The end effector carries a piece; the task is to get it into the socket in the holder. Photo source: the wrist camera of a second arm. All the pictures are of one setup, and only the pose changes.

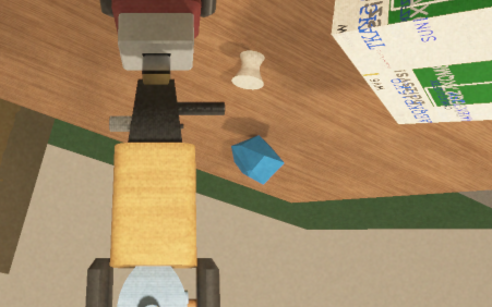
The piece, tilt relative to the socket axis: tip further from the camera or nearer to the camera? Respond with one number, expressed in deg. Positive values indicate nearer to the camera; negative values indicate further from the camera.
0
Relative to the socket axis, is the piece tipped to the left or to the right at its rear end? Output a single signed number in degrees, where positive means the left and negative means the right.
0
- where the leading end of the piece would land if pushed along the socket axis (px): (156, 57)
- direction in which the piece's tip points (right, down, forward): [0.00, -0.95, 0.31]

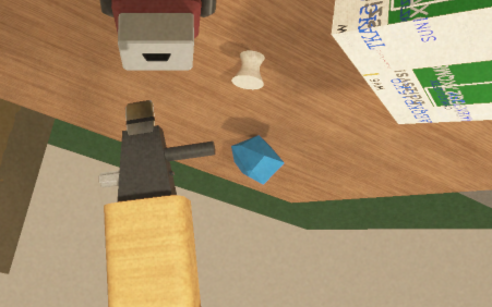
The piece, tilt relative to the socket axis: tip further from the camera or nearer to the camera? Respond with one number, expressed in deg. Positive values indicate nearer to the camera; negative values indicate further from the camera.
1
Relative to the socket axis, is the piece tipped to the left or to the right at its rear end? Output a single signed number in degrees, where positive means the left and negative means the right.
-5
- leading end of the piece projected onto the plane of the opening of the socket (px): (142, 57)
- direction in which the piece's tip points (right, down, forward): [-0.09, -0.95, 0.29]

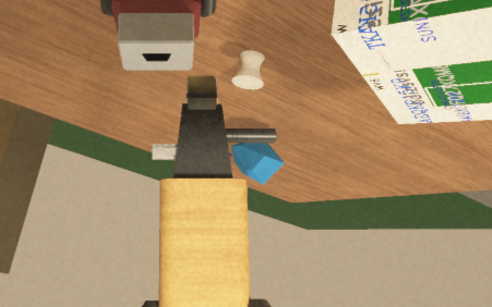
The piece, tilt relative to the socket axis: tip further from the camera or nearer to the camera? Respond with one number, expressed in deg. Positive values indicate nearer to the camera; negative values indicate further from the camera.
5
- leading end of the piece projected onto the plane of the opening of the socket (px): (200, 43)
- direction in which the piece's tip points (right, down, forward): [0.00, -0.97, 0.23]

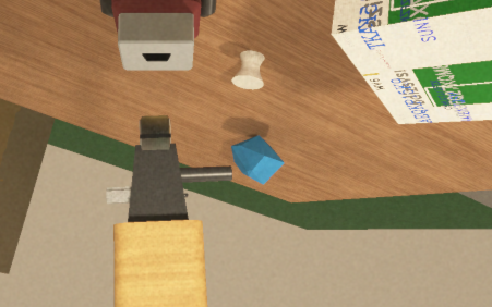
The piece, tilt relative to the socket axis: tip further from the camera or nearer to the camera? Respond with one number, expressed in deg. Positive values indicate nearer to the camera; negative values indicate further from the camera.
1
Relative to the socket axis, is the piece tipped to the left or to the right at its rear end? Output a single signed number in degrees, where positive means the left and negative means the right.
-3
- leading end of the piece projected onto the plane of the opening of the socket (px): (155, 47)
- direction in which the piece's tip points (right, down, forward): [-0.04, -0.95, 0.30]

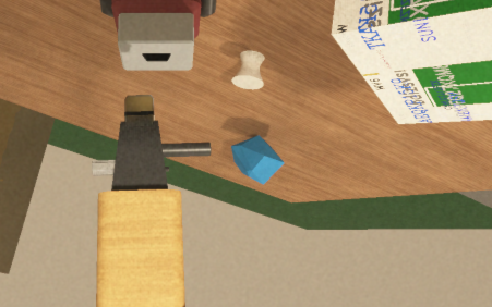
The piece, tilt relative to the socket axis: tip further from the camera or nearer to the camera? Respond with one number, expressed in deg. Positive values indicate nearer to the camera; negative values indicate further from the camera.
0
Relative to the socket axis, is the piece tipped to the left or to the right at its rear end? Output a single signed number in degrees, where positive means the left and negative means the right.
-2
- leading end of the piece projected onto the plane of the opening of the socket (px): (140, 57)
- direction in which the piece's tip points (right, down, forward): [-0.03, -0.95, 0.31]

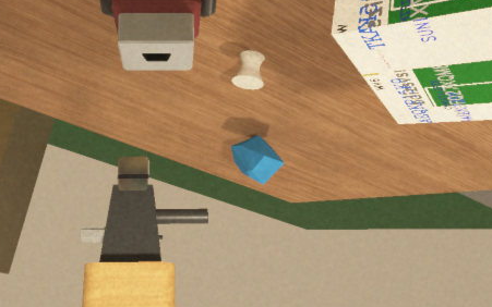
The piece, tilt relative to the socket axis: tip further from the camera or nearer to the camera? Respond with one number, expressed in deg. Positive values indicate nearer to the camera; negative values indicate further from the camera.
-5
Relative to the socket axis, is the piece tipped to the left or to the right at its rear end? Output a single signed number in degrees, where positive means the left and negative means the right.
0
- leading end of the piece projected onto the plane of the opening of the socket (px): (137, 55)
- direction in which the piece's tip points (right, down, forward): [0.00, -0.92, 0.39]

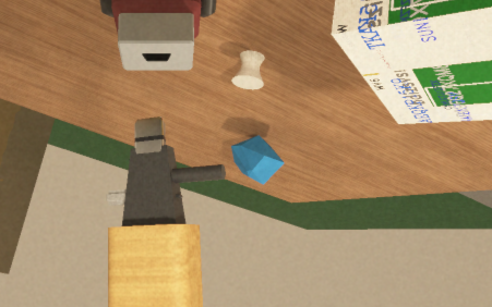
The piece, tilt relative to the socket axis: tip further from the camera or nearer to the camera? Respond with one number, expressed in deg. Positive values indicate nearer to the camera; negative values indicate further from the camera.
6
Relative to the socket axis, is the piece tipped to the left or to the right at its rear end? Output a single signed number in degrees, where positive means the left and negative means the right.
-2
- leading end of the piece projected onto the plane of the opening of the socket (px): (152, 49)
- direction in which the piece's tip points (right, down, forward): [-0.03, -0.98, 0.21]

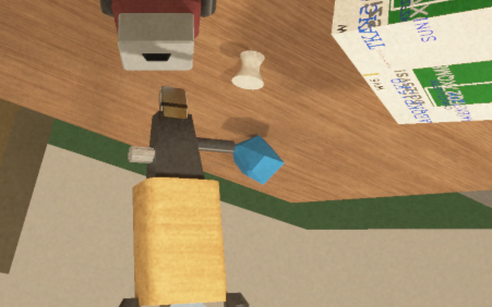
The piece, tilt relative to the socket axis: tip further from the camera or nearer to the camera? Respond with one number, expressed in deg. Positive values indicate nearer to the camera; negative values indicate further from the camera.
0
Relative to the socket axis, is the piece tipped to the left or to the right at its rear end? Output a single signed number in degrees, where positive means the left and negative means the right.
-3
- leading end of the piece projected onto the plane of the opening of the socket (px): (170, 61)
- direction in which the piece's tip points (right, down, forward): [-0.05, -0.95, 0.32]
